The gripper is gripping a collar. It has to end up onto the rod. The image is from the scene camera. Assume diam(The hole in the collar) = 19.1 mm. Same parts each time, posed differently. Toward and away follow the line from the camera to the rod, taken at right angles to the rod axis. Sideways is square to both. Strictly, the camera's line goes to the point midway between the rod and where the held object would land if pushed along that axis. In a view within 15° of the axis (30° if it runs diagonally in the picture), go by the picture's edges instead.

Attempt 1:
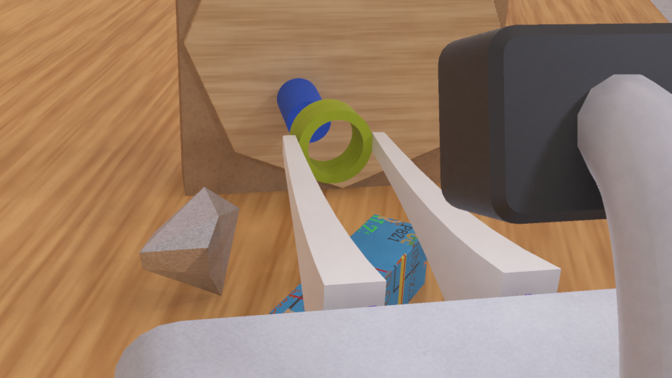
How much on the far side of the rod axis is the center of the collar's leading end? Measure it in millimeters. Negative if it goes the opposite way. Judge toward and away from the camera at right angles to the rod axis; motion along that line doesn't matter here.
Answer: -4.9

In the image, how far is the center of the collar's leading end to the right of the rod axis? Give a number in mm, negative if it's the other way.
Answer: 3.3

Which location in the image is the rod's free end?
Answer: (309, 122)

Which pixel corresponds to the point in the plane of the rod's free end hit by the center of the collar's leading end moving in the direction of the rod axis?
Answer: (311, 107)

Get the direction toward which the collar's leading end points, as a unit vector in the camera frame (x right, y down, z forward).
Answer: [-0.29, -0.39, 0.88]

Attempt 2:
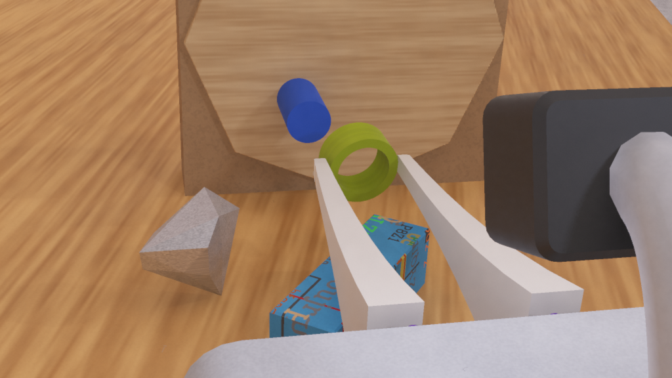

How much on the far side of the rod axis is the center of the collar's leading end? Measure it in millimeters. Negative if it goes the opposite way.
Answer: 11.7

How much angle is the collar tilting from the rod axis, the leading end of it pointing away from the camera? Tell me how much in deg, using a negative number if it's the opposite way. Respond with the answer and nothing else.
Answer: -10

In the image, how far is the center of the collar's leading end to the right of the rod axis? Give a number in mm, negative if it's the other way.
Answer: 9.1

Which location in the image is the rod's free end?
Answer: (309, 122)

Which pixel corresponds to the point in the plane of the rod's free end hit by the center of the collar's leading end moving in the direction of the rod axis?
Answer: (343, 136)

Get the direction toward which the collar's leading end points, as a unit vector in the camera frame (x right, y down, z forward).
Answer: [-0.31, -0.54, 0.78]

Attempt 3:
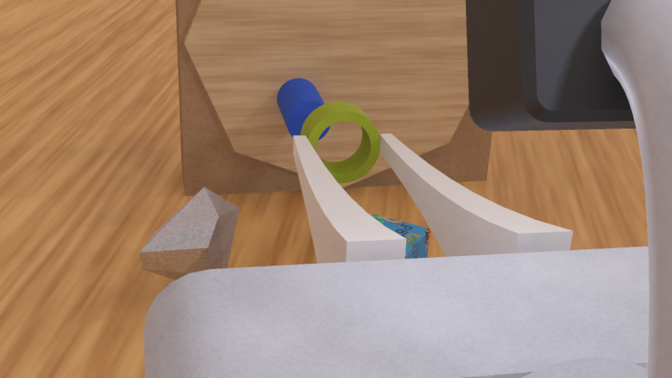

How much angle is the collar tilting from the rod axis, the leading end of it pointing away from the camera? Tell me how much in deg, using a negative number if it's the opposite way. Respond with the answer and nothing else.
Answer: 3

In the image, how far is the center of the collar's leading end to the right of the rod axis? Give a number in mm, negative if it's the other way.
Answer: 6.4

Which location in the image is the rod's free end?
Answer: (309, 122)

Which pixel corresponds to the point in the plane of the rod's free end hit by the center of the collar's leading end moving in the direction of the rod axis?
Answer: (325, 116)

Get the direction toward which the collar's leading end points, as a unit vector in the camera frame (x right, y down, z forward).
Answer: [-0.21, -0.37, 0.91]

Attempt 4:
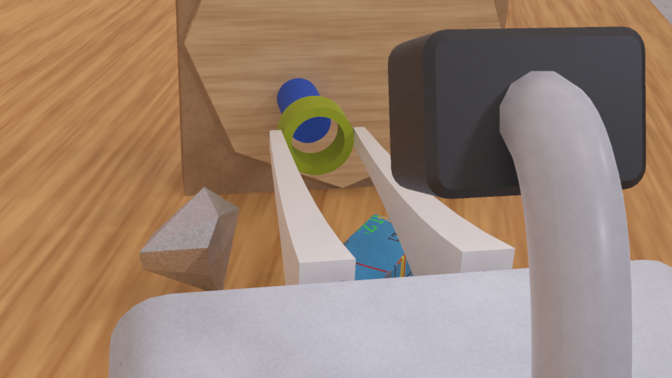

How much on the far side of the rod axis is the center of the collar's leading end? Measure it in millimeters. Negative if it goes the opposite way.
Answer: 0.0

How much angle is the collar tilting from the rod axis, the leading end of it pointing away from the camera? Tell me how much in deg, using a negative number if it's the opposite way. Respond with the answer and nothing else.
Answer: 0

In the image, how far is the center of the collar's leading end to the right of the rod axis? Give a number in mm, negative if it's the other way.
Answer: 0.0

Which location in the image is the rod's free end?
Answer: (309, 122)

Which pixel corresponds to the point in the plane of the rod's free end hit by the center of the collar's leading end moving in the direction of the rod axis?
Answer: (309, 122)

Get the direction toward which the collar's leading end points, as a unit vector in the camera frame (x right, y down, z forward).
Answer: [-0.20, -0.43, 0.88]

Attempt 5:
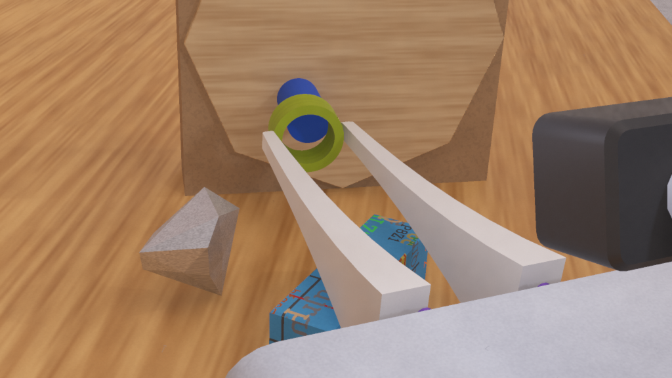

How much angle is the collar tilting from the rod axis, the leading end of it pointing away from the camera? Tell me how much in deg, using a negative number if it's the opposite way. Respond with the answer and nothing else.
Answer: 0

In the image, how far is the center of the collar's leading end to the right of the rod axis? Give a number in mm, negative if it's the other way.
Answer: -2.8

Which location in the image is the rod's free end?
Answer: (309, 122)

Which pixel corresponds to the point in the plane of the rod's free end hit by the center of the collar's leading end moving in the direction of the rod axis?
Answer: (302, 124)

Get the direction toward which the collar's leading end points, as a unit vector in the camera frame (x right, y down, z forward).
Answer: [-0.20, -0.43, 0.88]

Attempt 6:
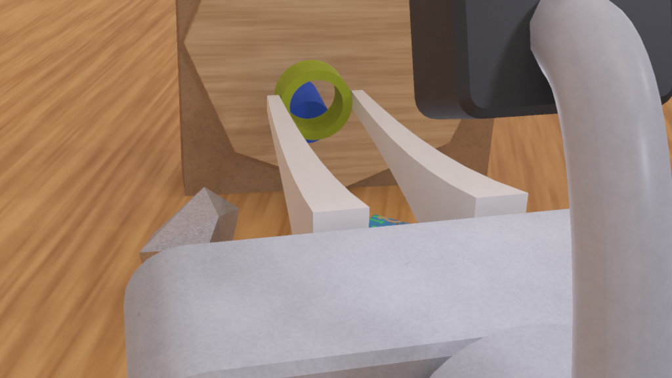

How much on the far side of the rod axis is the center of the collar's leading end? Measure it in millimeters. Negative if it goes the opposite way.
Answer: -11.7

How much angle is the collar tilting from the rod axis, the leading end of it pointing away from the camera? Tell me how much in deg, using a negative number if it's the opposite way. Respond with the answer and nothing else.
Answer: -1

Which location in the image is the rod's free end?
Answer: (309, 122)

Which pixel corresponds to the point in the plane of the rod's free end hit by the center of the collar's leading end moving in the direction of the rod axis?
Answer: (307, 90)

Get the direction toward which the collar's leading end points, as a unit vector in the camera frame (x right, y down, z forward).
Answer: [-0.23, -0.43, 0.87]

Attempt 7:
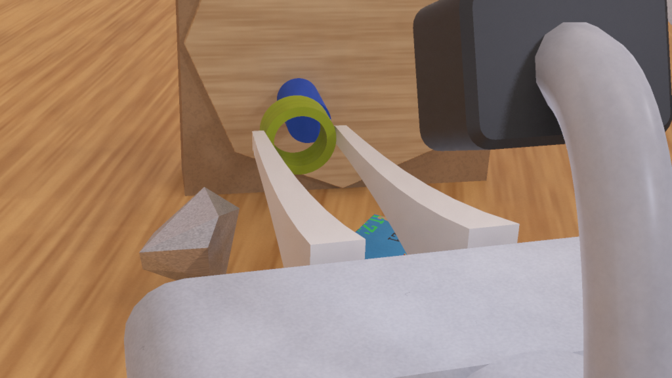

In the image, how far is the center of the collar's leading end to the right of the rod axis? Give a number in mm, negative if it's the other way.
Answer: -5.8

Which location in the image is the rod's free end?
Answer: (309, 122)

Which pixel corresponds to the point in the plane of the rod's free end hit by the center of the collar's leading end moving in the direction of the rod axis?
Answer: (292, 123)

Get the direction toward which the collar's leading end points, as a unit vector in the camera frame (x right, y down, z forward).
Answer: [-0.21, -0.43, 0.88]

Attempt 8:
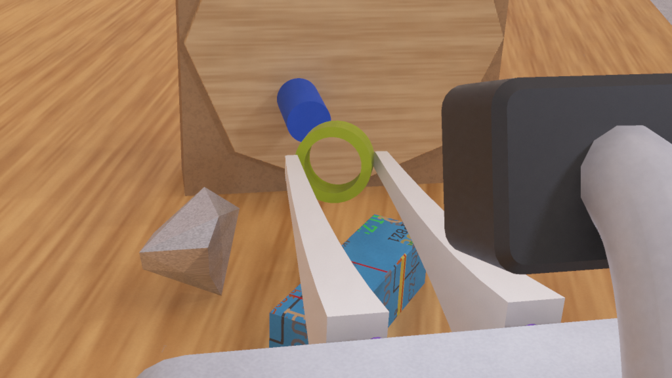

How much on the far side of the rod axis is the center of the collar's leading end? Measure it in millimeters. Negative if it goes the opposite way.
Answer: 3.2

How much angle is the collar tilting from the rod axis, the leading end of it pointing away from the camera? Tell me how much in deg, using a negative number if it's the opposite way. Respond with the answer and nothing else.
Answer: 18

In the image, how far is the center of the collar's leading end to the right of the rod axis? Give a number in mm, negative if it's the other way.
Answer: 3.5

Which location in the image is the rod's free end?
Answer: (309, 122)

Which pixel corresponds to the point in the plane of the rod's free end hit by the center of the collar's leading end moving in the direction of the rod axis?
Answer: (320, 125)

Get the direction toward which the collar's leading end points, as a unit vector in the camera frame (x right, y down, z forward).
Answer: [0.12, -0.25, 0.96]
